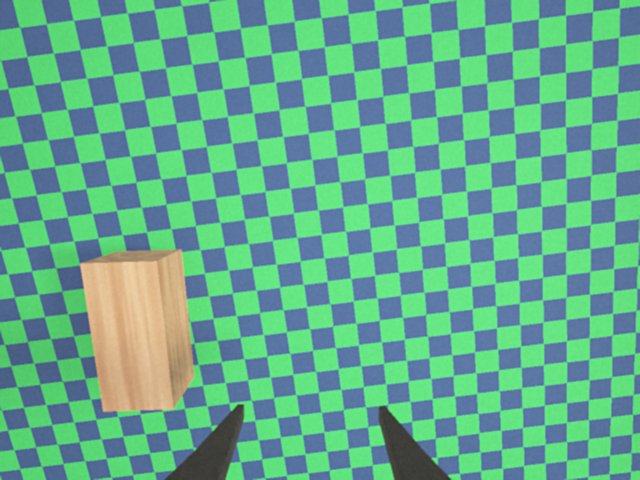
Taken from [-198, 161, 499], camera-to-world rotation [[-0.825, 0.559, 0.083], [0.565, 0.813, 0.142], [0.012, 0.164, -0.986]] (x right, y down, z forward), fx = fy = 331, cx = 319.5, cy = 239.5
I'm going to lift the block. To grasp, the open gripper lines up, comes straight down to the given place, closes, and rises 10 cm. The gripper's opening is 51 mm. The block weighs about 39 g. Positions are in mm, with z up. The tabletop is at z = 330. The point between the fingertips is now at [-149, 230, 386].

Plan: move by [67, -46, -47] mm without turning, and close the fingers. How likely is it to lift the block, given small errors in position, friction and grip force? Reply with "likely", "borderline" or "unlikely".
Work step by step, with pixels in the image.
Open fingertips: [107, 350] and [206, 351]
Their height above the table: 9 mm
Way in: clear.
The fingers overlap it by 18 mm from their tips.
Width at the pads: 33 mm
Once gripped, the pads press on it head-on.
Weight: about 39 g
Center of mass: [144, 326], 15 mm horizontally from the middle of where it's gripped
The pads can hold that.
Answer: likely
